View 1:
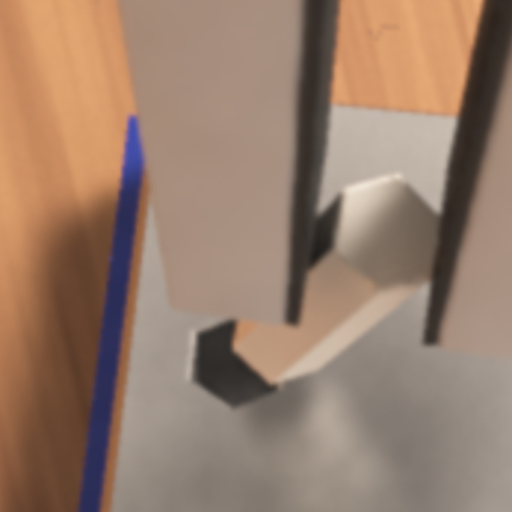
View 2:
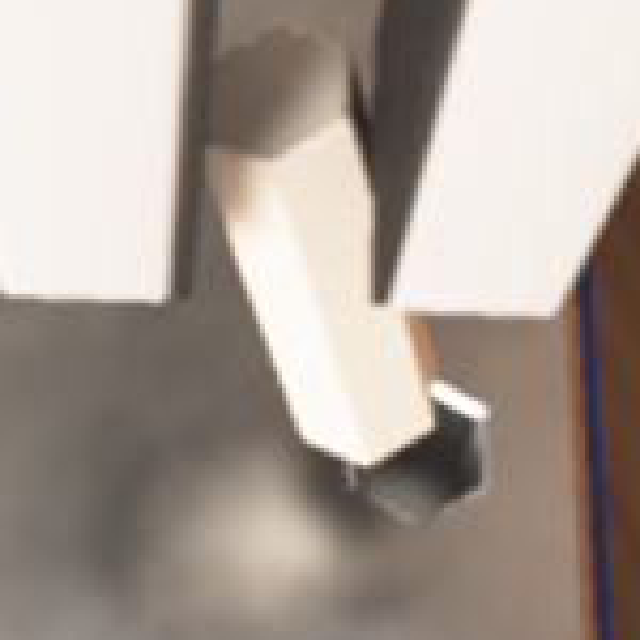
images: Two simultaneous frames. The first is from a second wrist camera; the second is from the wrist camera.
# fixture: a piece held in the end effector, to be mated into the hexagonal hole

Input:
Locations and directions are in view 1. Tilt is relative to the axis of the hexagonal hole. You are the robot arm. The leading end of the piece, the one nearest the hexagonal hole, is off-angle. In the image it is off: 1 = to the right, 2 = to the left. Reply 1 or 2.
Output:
2
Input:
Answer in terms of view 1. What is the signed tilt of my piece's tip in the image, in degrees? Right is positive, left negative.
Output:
-14°
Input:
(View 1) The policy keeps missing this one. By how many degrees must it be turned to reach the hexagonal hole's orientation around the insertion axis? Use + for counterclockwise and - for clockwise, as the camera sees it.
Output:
3°
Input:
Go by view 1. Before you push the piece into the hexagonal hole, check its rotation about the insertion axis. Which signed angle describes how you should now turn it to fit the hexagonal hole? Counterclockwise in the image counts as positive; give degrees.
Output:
+3°
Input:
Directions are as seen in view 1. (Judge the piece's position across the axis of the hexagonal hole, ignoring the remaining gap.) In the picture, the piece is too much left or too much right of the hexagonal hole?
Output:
Too much right
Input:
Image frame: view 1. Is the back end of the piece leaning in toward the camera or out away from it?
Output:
toward
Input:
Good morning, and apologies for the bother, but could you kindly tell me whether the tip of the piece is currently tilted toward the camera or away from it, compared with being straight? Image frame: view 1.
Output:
Away
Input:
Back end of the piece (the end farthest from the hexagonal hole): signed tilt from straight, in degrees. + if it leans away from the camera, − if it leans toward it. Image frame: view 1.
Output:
-10°
